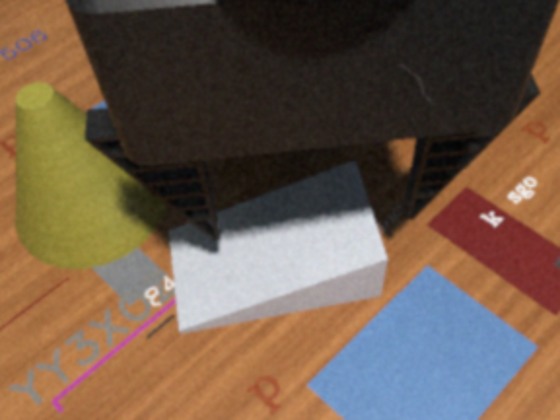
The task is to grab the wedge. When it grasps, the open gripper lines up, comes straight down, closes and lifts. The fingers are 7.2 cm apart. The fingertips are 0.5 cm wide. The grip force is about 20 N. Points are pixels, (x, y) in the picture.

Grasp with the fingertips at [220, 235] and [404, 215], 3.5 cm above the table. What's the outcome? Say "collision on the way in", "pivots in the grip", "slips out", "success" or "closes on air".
closes on air
